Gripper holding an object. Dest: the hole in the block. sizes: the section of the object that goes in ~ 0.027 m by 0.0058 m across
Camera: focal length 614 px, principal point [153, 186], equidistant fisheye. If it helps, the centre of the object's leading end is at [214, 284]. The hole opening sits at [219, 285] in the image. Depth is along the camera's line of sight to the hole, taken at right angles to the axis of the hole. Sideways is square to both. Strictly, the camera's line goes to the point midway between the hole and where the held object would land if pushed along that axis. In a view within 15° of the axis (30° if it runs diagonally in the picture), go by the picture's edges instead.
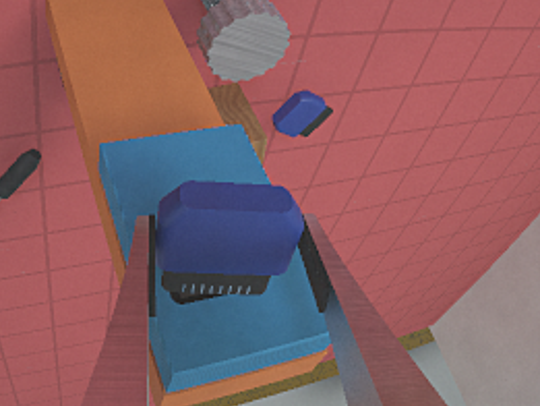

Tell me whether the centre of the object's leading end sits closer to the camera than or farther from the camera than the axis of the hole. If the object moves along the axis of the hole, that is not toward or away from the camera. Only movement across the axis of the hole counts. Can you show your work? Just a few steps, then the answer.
Leading end at [214, 284], hole at [219, 285]
Gap along the axis ≈ 6.7 mm
Pushed straight in, it lands at [209, 297]
Its miss has a component of 14.3 px closer to the camera
Scale that way ≈ 3.25 px/mm
Offset = 14.3 / 3.25 = 4.4 mm
=> Closer
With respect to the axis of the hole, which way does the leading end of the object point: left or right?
Right
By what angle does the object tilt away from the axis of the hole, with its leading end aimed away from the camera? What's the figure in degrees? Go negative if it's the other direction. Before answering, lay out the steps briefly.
Leading end at [214, 284]
30 mm back along its center line: [234, 206]
If it were straight, that would be at [240, 216]
The difference has a component of 7.7 px farther from the camera
At about 3.66 px/mm, that's 7.7 / 3.66 = 2.1 mm
Its back end leans asin(2.1 / 30) = 4° that way, so its leading end points closer to the camera
=> -4
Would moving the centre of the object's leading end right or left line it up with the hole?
Right
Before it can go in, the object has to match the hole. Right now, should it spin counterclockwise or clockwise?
counterclockwise
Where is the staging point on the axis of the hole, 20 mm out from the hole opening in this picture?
[235, 245]
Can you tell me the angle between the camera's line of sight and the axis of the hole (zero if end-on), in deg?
31°
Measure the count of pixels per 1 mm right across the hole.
3.7
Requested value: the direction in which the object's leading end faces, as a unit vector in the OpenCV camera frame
[-0.07, 0.68, 0.73]
